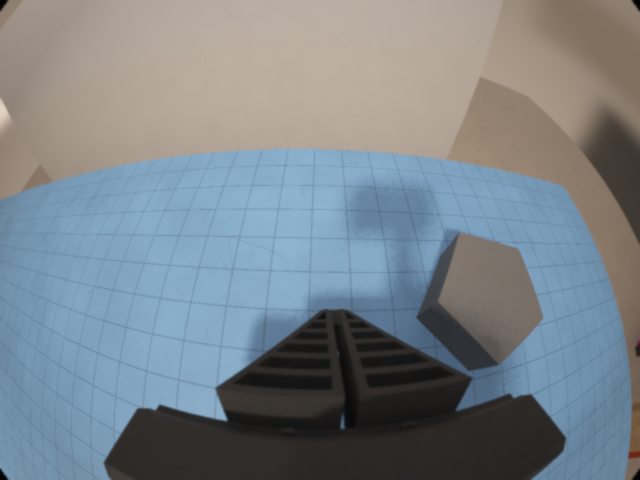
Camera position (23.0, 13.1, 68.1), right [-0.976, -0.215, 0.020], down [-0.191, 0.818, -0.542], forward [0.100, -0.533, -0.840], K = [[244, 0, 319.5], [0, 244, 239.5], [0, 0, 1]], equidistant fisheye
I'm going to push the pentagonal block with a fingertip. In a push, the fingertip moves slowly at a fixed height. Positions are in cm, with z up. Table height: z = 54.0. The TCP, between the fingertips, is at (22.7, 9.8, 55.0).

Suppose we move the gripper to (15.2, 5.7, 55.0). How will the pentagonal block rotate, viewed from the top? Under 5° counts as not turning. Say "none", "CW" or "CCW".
CW
